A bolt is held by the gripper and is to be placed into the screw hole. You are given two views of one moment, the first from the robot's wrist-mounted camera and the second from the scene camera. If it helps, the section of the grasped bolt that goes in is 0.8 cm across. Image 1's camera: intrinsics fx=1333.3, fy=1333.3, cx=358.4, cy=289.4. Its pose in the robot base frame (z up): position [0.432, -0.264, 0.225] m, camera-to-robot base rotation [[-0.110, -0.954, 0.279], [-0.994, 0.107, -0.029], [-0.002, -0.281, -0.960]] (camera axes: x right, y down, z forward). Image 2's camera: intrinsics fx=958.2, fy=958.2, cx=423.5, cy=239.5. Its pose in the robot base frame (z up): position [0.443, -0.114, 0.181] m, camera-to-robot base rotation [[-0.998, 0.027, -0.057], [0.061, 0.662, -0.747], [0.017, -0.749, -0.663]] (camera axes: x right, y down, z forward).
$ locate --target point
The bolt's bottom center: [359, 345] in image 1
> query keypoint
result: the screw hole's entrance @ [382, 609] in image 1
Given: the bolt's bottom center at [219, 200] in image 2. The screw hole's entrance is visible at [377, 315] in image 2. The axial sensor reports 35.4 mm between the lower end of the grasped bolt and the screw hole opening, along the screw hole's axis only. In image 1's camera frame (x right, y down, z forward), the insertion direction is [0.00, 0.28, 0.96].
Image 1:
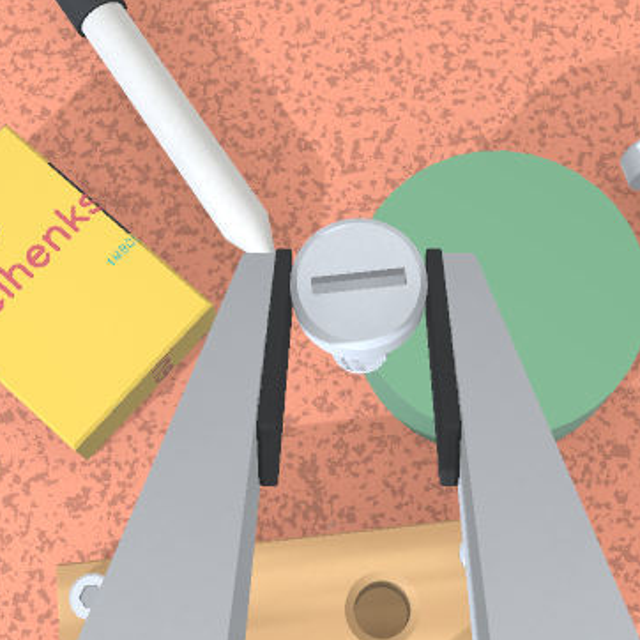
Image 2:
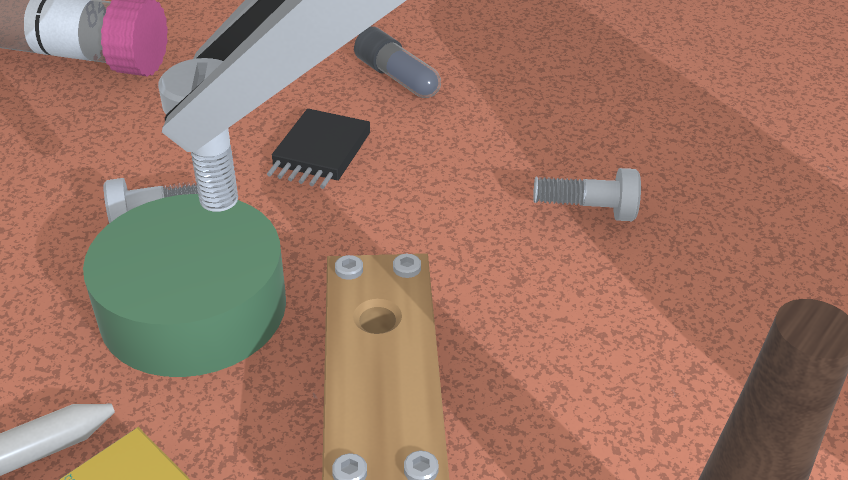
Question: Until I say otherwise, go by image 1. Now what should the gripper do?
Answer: Shift the bolt 3.3 mm right and 31.9 mm down in the image. Then slide it straight in.
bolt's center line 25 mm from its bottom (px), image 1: [358, 292]
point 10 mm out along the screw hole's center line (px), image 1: [383, 605]
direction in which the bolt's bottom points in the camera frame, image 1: [0.00, 0.28, 0.96]
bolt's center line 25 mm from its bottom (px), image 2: [202, 97]
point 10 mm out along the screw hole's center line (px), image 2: [376, 285]
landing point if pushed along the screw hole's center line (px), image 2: [238, 319]
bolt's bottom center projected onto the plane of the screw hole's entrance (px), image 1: [360, 399]

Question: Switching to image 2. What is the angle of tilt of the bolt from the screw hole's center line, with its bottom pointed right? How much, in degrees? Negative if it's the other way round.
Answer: 0

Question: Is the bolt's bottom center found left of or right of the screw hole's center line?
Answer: left

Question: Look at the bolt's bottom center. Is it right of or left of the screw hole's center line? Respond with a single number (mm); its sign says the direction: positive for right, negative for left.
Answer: -31.9
